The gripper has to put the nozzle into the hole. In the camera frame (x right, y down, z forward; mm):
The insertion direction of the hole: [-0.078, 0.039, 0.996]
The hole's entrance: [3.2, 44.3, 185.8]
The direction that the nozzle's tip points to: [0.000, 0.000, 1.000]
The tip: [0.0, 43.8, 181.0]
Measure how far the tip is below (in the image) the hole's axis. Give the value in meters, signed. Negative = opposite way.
-0.0004
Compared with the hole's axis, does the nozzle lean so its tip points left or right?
right
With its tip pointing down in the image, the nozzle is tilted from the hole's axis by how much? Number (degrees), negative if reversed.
-2.2
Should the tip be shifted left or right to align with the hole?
right
